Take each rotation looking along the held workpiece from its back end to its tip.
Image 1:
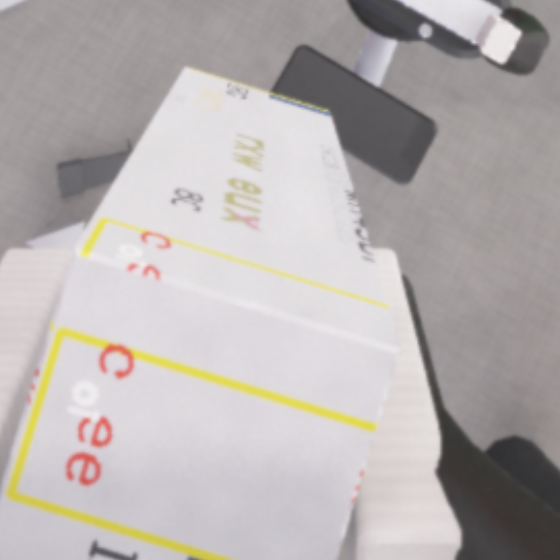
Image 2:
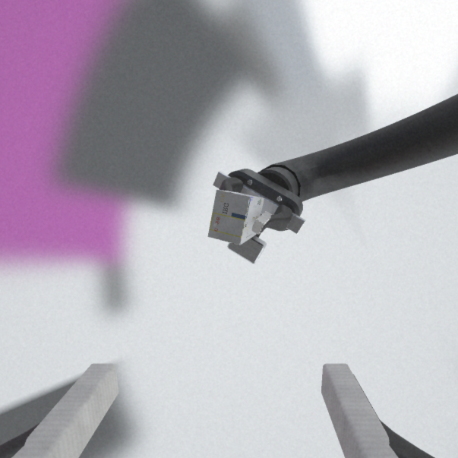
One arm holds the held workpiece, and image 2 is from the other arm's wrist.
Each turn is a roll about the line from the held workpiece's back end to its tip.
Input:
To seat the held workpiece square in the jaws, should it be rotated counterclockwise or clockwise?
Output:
Counterclockwise

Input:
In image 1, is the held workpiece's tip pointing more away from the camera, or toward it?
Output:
Away
